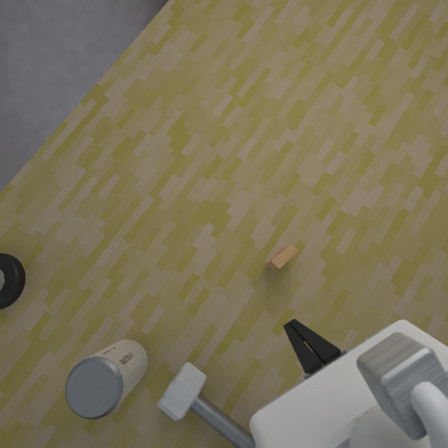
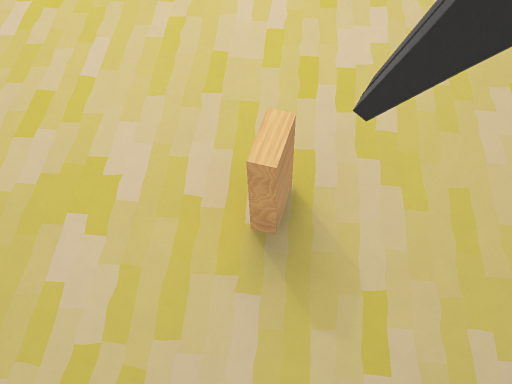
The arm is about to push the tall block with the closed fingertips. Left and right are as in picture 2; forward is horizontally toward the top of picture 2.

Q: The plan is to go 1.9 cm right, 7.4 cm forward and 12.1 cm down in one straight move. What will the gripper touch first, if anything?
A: Nothing
